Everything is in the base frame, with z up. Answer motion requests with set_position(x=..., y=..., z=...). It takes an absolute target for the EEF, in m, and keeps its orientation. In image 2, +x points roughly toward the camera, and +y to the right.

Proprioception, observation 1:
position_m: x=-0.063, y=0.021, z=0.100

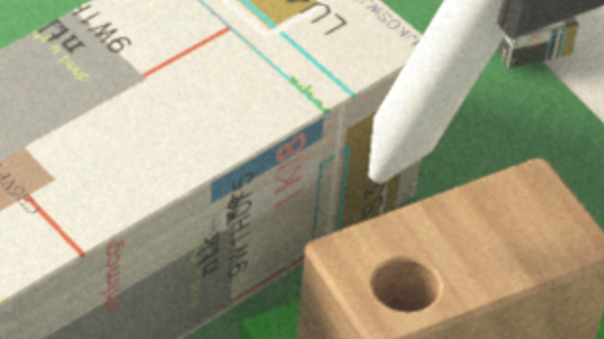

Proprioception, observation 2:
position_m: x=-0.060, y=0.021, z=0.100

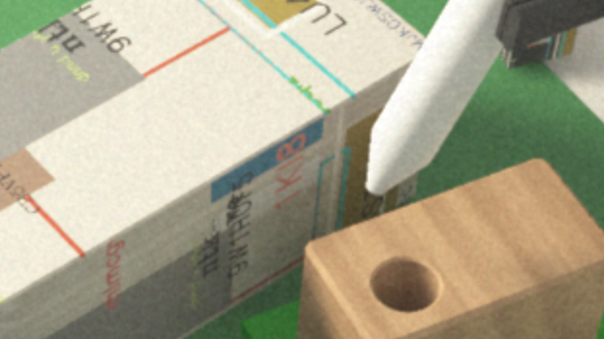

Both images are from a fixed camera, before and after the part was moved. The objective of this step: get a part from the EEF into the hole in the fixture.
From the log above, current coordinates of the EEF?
x=-0.060, y=0.021, z=0.100
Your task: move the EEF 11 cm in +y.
set_position(x=-0.060, y=0.131, z=0.100)
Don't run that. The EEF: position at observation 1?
x=-0.063, y=0.021, z=0.100
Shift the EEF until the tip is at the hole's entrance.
set_position(x=-0.048, y=0.029, z=0.084)
